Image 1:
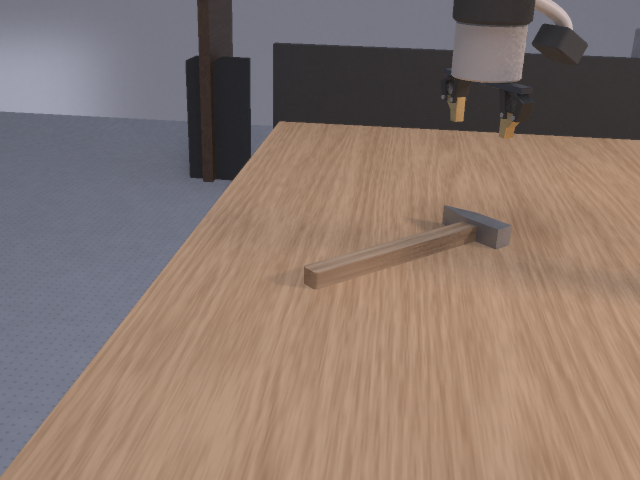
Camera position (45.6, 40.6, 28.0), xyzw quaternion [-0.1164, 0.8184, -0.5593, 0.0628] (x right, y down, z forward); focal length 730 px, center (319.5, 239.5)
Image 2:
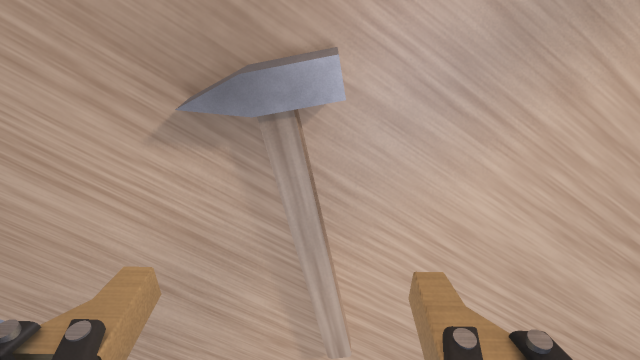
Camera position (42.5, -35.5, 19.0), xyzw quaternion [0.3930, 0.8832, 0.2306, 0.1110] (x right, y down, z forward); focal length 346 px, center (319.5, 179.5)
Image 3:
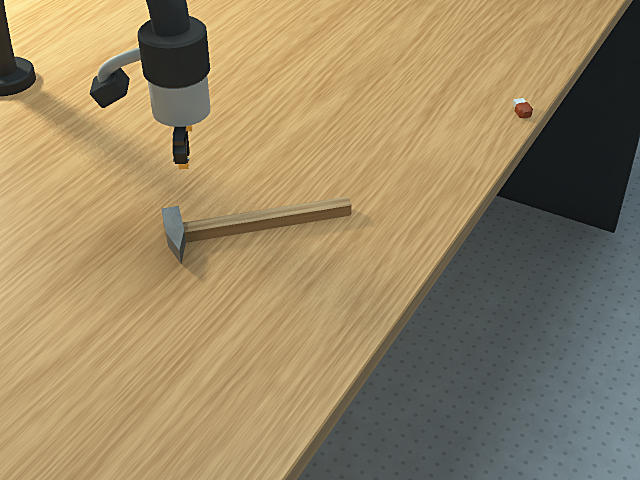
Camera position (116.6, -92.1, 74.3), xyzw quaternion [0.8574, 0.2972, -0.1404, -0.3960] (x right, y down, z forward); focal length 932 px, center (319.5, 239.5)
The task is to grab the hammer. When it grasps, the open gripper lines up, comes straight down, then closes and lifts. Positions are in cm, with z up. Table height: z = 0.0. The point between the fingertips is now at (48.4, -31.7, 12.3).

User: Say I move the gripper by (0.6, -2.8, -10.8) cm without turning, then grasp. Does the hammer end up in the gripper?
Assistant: No.
